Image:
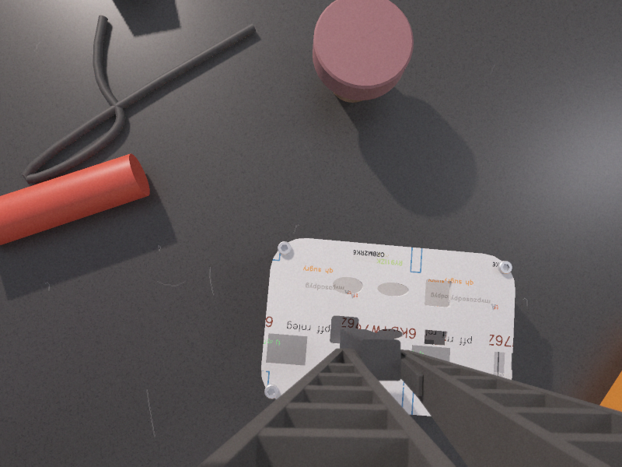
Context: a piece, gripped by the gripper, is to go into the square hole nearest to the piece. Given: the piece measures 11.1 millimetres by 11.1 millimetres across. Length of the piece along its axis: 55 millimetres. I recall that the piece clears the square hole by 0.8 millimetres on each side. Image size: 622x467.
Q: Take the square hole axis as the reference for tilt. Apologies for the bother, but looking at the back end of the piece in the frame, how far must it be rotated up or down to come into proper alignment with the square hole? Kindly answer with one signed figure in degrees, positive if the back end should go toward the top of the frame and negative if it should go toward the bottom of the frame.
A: -4.1°
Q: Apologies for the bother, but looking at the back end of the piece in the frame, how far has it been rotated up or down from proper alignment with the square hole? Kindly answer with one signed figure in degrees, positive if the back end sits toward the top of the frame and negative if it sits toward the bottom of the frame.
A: +4.1°
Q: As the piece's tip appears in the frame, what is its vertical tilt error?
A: Tip tilted down
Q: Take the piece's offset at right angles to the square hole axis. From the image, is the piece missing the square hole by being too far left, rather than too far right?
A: No
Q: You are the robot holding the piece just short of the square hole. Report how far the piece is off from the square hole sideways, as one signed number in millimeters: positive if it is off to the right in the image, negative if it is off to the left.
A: +1 mm
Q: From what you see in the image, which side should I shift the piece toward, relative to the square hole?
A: The left
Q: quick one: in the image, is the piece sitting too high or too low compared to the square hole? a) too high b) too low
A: b
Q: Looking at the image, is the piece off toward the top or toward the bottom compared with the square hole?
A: It's off toward the bottom of the image.
